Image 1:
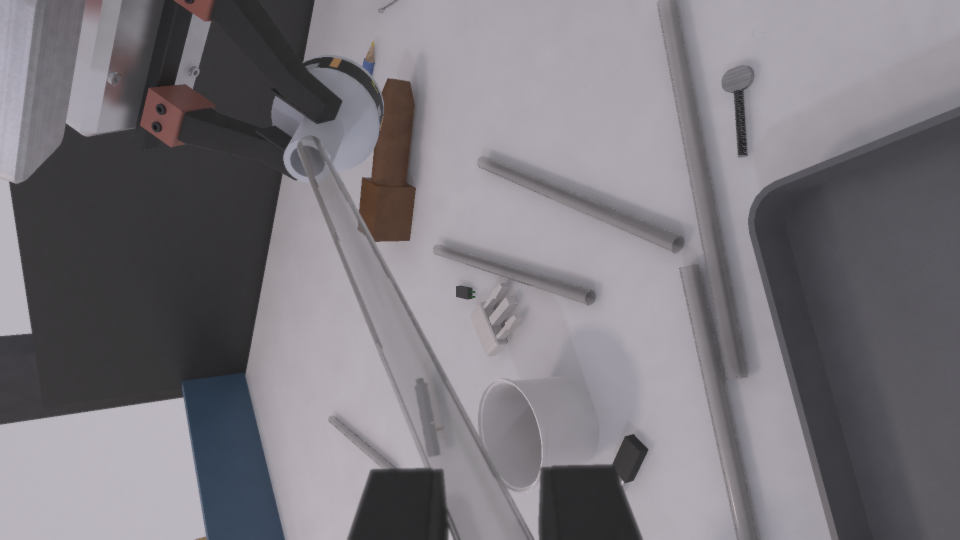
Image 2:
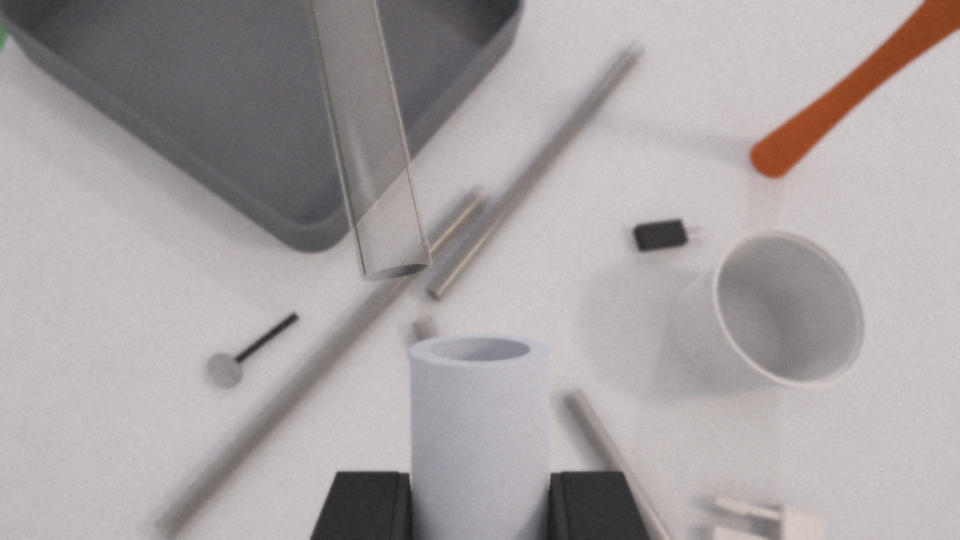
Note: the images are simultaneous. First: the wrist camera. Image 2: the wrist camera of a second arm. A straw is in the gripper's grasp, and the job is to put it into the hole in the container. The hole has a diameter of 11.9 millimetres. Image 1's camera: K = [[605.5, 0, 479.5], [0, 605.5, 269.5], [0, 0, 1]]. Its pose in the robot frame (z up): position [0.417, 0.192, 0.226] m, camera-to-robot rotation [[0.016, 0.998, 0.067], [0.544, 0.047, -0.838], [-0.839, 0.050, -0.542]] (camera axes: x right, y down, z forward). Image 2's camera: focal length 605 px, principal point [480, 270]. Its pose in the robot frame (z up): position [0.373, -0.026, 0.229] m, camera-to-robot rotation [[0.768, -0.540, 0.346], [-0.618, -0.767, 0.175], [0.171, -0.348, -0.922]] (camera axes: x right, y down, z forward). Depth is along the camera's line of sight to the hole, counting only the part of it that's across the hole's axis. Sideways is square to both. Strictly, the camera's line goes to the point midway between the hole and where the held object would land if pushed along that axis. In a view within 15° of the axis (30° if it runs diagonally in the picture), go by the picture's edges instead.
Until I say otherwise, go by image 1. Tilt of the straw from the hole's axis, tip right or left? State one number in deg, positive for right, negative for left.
-13.6
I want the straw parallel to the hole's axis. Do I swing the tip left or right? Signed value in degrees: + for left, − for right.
-13.6
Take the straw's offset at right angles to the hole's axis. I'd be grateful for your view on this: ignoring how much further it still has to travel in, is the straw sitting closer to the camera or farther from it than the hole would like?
closer
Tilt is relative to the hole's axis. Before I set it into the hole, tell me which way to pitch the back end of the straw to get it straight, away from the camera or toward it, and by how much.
Away from the camera by 14.1°
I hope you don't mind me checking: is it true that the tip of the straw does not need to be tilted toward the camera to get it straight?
No
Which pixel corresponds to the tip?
[310, 148]
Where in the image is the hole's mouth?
[307, 161]
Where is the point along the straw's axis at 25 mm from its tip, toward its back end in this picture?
[321, 172]
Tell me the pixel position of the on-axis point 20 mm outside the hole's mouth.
[295, 186]
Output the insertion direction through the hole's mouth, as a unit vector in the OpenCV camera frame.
[-0.04, -0.56, 0.83]
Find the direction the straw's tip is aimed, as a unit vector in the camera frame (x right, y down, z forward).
[-0.36, -0.45, 0.82]
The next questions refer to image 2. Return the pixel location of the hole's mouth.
[479, 348]
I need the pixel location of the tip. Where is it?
[397, 272]
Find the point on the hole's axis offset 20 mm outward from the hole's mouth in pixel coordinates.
[479, 177]
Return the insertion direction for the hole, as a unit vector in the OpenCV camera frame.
[0.00, 0.99, 0.11]
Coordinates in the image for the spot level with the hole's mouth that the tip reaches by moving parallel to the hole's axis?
[398, 349]
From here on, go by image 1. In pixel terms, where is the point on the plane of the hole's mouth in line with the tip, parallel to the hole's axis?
[315, 137]
